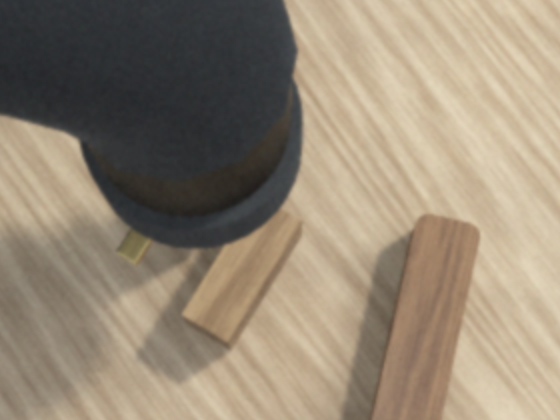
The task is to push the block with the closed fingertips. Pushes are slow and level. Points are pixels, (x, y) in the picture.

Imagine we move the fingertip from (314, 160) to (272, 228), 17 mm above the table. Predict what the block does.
It slides along with almost no turn.
